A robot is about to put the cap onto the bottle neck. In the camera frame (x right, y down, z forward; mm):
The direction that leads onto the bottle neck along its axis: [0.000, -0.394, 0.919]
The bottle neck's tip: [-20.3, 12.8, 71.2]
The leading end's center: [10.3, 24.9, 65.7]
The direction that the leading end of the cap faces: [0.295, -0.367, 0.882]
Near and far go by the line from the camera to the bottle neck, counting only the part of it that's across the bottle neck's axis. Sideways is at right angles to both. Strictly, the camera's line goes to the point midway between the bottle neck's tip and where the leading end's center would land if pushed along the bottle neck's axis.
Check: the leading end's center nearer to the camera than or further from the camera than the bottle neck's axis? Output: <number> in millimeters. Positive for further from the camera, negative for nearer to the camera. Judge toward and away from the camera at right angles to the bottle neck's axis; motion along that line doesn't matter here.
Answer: 5.4
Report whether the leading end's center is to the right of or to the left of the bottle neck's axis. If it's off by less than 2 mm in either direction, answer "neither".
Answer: Right
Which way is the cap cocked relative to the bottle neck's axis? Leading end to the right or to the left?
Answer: Right
